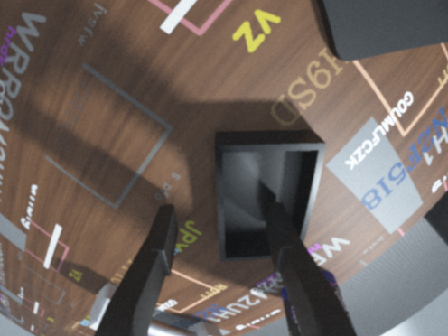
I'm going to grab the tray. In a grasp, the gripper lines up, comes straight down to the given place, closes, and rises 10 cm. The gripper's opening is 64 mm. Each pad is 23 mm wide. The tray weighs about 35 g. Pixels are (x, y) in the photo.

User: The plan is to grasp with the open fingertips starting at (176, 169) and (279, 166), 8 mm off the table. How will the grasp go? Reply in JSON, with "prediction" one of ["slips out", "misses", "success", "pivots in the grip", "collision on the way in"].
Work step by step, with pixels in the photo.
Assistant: Way in: clear.
The fingers overlap it by 14 mm from their tips.
Width at the pads: 4 mm
Once gripped, the pads press on it head-on.
Weight: about 35 g
Center of mass: (263, 200), 39 mm horizontally from the middle of where it's gripped
The pads can hold that.
Answer: {"prediction": "success"}
